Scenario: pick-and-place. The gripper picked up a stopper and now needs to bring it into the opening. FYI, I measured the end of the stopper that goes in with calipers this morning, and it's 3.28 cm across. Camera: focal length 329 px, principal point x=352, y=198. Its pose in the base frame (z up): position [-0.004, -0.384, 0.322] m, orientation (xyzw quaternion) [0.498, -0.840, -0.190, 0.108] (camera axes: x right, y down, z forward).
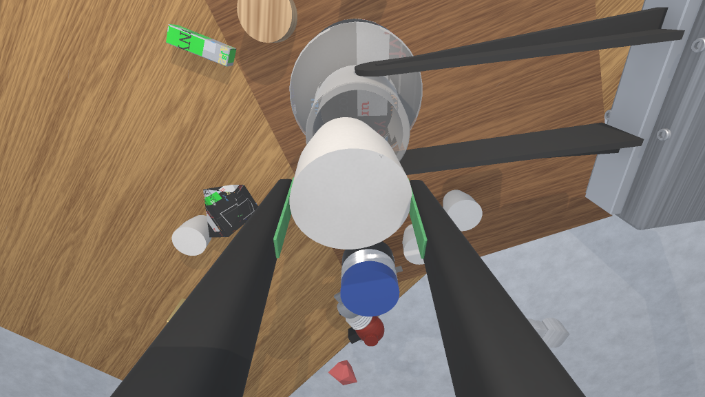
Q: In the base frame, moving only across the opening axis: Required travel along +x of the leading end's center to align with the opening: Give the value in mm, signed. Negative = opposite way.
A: 2
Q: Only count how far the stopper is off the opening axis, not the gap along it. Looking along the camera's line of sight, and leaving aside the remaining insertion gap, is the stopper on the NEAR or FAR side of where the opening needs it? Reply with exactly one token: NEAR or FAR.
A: FAR
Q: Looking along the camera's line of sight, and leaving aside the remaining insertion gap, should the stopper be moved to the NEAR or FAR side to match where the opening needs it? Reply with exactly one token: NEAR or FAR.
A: NEAR
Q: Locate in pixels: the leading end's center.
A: x=345, y=149
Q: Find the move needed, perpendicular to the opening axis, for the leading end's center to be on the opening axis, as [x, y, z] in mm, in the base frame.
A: [1.7, -6.3, 0.4]
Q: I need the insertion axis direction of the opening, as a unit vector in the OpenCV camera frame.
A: [0.00, -0.51, 0.86]
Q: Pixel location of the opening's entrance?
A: x=357, y=136
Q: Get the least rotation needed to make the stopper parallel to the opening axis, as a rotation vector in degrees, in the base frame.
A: [-1, 5, 0]
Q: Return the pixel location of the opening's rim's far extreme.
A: x=357, y=176
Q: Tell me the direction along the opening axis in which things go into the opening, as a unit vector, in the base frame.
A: [0.08, -0.04, -1.00]
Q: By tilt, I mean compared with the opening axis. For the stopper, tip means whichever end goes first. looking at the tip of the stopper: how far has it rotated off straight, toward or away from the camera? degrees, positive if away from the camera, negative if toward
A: -4°
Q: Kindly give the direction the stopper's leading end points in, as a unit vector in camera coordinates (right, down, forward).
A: [-0.07, -0.56, 0.82]
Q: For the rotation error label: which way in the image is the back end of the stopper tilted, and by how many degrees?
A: Right, 4°
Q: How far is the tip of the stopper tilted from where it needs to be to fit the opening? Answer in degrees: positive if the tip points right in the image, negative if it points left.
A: -4°
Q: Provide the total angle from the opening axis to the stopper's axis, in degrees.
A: 6
